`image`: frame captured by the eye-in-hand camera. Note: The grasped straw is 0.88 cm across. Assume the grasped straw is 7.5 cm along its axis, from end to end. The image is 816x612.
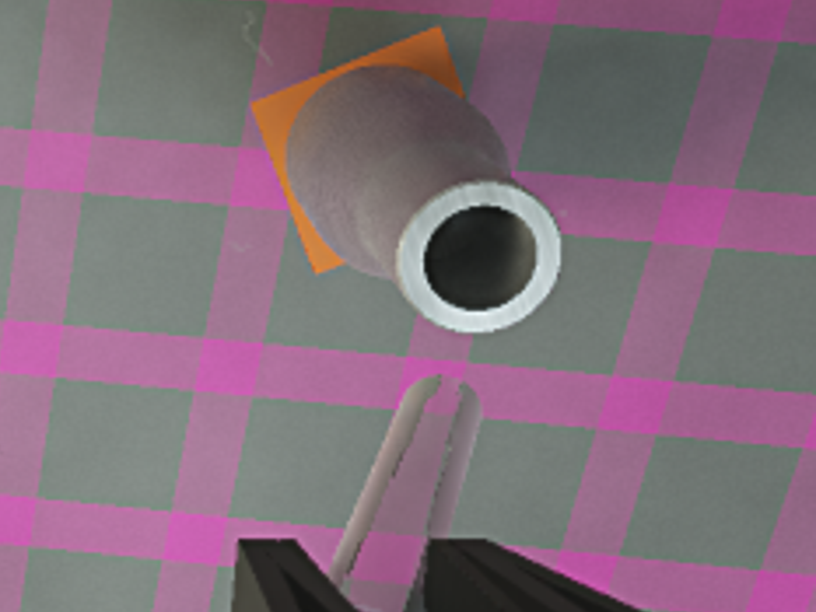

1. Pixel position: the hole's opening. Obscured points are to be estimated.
(480, 258)
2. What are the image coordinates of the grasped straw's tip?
(440, 411)
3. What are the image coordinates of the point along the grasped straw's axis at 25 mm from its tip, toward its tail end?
(418, 474)
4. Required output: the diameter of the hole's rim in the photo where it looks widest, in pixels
117
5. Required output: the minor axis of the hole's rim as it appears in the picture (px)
104
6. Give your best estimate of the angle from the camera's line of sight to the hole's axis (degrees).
17
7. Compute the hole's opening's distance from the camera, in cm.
24.6 cm
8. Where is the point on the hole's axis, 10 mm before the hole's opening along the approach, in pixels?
(498, 277)
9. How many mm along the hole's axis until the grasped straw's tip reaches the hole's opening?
12.9 mm
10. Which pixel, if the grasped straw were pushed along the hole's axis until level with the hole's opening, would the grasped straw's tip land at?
(420, 381)
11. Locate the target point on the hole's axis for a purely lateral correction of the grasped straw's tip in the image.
(503, 282)
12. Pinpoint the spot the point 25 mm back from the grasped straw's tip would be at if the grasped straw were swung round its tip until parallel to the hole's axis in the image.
(485, 480)
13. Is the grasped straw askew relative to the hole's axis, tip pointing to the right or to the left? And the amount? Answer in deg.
15° right
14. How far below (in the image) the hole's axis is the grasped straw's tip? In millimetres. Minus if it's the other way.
15.5
